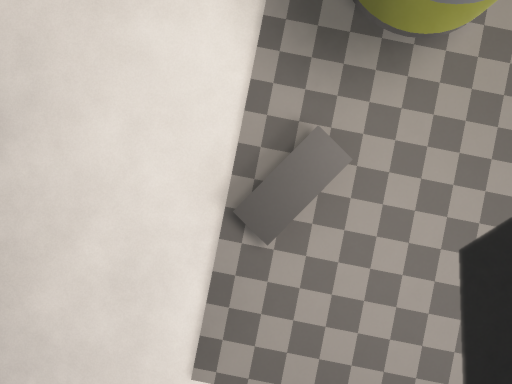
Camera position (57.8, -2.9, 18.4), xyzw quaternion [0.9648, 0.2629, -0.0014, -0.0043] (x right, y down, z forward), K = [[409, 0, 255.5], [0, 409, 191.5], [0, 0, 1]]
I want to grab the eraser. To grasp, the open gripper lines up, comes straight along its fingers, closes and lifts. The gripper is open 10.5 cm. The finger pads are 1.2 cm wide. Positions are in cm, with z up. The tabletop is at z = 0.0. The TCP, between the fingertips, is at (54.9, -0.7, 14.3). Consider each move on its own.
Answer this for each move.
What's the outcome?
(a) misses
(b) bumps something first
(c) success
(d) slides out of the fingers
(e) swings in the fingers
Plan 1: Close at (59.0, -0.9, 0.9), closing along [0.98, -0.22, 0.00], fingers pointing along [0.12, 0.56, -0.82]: c
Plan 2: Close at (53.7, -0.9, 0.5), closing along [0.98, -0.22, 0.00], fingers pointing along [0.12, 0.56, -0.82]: b
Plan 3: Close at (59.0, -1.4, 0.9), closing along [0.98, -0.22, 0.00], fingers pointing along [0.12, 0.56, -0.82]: c
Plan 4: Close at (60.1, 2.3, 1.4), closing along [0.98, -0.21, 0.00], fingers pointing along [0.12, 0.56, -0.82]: a
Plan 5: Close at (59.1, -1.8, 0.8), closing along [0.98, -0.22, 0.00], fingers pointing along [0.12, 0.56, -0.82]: c
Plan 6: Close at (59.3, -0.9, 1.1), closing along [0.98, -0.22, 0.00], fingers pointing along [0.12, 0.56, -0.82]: c
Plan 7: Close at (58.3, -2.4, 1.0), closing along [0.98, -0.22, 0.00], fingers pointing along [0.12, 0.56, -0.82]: c
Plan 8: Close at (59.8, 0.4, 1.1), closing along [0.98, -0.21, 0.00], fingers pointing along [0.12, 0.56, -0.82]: c
